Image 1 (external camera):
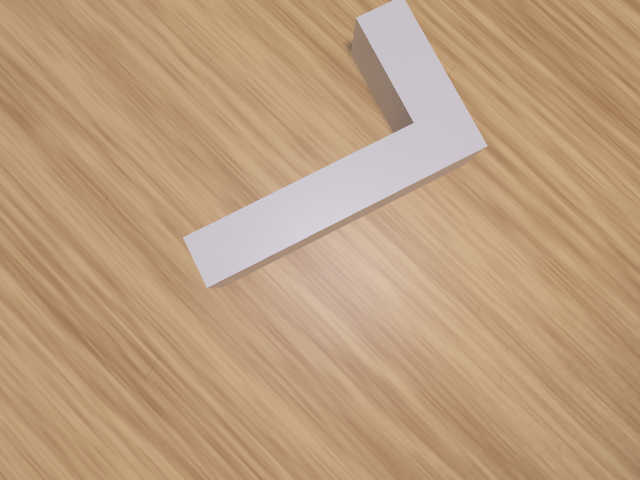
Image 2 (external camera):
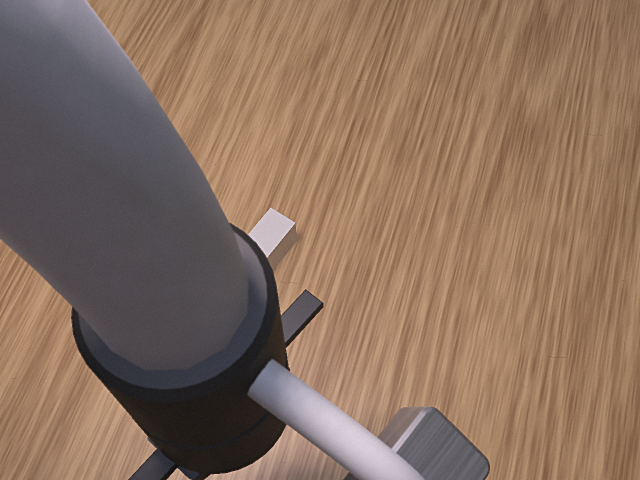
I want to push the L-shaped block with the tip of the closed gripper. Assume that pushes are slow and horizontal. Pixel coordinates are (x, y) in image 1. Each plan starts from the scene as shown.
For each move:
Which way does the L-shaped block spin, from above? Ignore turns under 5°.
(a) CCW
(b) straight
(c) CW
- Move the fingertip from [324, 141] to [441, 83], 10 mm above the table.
c
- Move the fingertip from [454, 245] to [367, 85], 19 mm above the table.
a
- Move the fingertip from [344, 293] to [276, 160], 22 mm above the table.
c
